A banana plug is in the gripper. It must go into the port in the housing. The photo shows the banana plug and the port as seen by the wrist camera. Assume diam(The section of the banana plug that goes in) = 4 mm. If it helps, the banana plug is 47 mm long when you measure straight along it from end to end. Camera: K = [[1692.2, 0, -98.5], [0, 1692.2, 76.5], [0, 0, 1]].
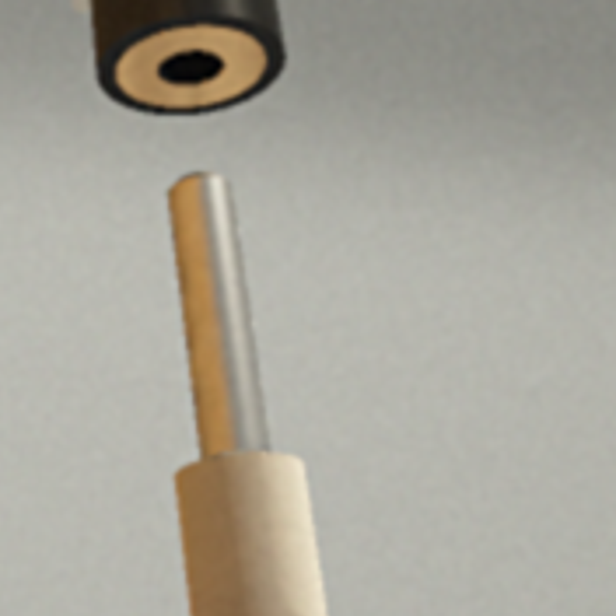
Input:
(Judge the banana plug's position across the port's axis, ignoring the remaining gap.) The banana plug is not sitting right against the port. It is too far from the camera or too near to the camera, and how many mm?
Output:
Too far from the camera, by 1.7 mm.
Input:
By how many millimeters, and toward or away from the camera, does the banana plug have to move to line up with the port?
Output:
1.7 mm toward the camera.
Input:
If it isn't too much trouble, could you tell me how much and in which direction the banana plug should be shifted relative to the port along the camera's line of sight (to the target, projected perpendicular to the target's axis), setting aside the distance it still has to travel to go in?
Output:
1.7 mm toward the camera
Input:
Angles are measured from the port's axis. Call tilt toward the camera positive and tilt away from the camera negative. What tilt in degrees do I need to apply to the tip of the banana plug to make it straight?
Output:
-3°
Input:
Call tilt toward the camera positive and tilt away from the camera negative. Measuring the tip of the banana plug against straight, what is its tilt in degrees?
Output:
+3°
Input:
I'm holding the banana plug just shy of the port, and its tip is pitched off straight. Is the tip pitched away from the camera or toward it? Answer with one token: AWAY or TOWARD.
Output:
TOWARD
